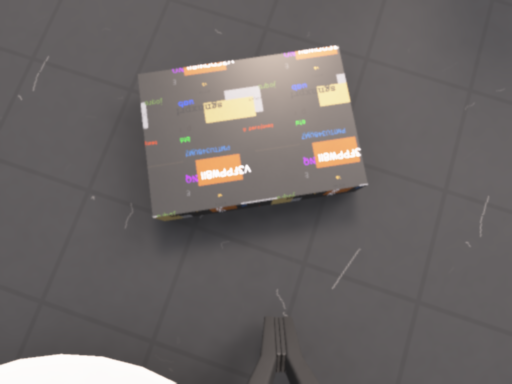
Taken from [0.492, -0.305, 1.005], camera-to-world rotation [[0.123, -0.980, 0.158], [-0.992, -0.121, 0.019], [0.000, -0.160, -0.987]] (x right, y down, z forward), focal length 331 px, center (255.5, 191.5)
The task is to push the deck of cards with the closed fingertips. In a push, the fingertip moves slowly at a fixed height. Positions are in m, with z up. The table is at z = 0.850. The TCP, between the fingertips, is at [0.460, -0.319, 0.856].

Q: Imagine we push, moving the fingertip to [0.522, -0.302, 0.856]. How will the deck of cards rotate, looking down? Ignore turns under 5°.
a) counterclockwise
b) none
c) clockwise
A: b
